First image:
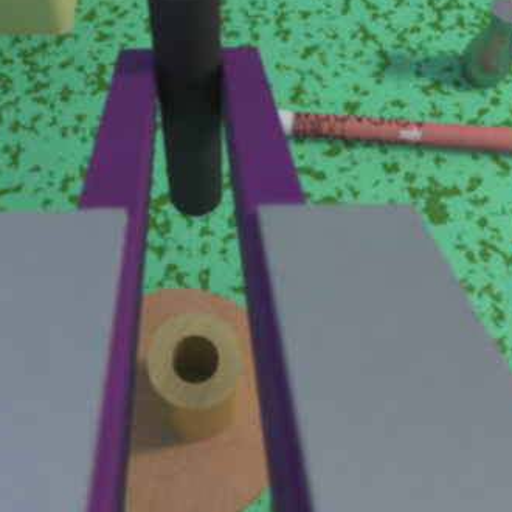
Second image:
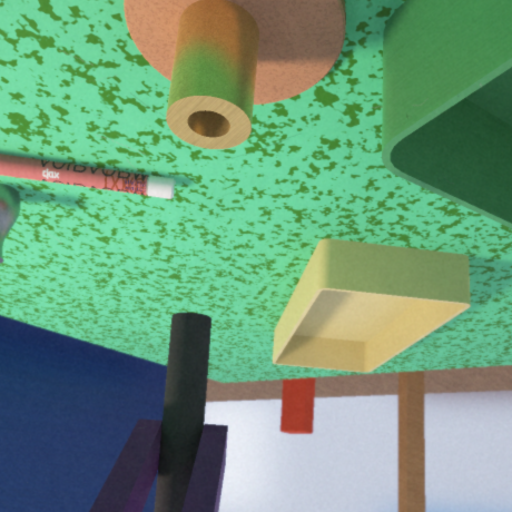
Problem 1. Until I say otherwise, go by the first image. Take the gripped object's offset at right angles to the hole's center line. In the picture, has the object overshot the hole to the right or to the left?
It has overshot to the right.
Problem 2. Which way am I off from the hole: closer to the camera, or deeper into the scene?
Deeper into the scene.
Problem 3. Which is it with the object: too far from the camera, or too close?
Too far from the camera, 18.9 mm.
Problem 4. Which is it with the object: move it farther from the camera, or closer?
Move it closer to the camera, 18.9 mm.
